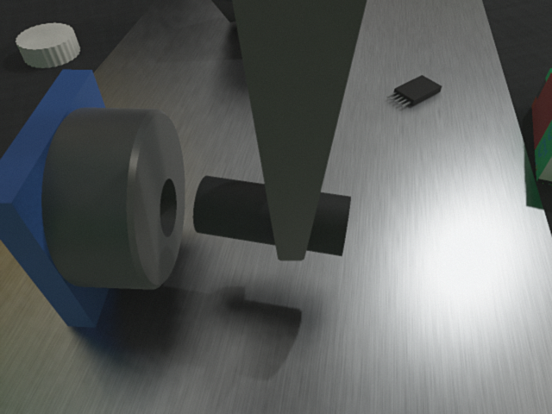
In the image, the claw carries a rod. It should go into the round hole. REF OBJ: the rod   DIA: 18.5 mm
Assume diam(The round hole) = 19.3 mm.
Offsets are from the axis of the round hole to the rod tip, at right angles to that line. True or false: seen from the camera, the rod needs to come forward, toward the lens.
False
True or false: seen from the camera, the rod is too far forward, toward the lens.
True
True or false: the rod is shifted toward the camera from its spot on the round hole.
True
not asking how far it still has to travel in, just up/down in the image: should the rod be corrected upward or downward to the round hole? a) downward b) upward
a
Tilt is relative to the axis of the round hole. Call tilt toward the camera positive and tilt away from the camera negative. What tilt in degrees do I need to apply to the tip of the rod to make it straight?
+5°
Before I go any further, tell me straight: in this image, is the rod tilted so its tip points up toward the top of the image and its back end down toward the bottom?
Yes
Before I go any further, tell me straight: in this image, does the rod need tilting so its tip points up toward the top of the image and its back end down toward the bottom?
No
